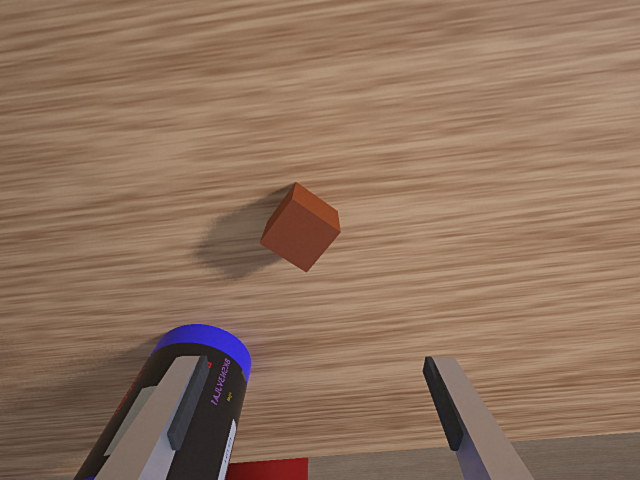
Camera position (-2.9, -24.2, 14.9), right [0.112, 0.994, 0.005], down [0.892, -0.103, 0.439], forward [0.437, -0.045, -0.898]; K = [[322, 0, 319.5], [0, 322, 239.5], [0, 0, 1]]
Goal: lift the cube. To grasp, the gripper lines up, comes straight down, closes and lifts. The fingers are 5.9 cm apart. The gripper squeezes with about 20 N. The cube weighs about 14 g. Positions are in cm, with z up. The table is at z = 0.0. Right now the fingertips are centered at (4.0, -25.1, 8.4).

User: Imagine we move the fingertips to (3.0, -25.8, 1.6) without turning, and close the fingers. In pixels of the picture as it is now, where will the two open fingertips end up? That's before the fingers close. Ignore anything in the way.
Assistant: (233, 230) and (363, 231)

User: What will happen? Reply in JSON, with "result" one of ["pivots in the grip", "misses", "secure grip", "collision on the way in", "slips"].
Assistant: {"result": "secure grip"}
